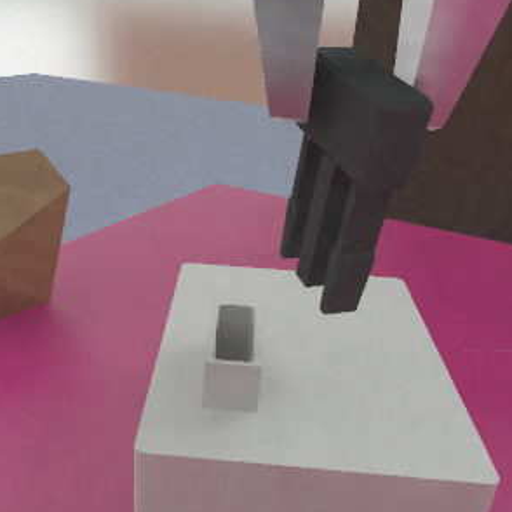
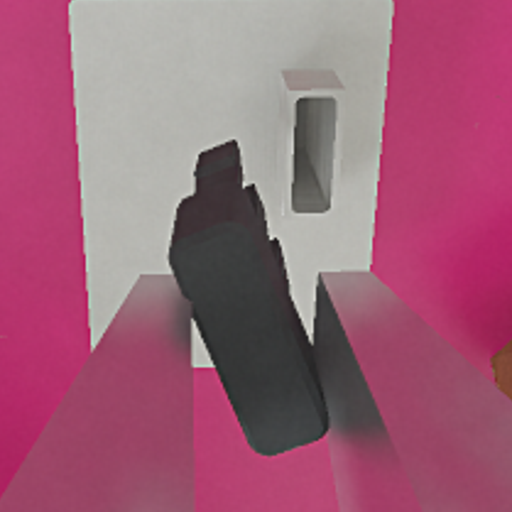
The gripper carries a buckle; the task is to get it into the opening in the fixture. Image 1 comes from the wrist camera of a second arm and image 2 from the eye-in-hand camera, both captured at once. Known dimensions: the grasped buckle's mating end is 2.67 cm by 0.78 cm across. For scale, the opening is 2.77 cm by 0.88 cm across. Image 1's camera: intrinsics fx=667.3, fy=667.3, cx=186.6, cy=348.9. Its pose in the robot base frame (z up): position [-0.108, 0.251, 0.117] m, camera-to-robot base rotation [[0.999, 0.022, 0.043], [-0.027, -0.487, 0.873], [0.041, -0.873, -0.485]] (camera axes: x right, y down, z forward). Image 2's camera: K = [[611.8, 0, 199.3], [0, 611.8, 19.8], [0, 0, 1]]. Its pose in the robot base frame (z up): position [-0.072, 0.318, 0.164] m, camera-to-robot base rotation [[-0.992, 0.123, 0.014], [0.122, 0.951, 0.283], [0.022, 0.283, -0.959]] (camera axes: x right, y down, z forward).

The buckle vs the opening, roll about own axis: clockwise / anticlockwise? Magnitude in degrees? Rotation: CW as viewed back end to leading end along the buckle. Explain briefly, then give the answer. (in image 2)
Across its leading end, its midline runs from (222, 208) to (259, 194)
Matched to the opening, that would run from (220, 201) to (260, 201)
So it's rolled about 23° anticlockwise
So: anticlockwise, 23°

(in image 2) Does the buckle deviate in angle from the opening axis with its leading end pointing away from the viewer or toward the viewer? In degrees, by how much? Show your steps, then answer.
Leading end at (240, 201)
30 mm back along its center line: (245, 282)
If it were straight, that would be at (257, 316)
The difference has a component of 33.0 px toward the viewer
At about 5.65 px/mm, that's 33.0 / 5.65 = 5.8 mm
Its back end leans asin(5.8 / 30) = 11° that way, so its leading end points away from the viewer
So: away, 11°

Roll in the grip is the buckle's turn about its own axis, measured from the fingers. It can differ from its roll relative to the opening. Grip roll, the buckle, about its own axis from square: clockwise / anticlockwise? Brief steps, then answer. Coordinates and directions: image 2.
Across its leading end, its midline runs from (222, 208) to (259, 194)
Square in the fingers, that would run from (220, 201) to (260, 201)
So it's rolled about 22° anticlockwise
So: anticlockwise

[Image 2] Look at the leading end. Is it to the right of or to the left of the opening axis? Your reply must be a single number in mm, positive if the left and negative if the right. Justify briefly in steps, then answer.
Leading end at (240, 201), opening at (313, 156)
Gap along the axis ≈ 12.7 mm
Pushed straight in, it lands at (235, 168)
Its miss has a component of 78.4 px to the left
Scale that way ≈ 4.66 px/mm
Offset = 78.4 / 4.66 = 16.8 mm
So: 16.8
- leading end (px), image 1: (315, 280)
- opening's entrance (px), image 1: (235, 330)
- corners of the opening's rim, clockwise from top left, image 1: (219, 303), (254, 306), (254, 362), (212, 359)
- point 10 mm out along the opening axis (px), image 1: (238, 290)
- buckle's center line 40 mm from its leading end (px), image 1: (361, 98)
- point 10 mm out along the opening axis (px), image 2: (323, 181)
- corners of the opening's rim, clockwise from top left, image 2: (295, 97), (337, 96), (330, 212), (290, 213)
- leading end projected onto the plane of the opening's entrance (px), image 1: (308, 331)
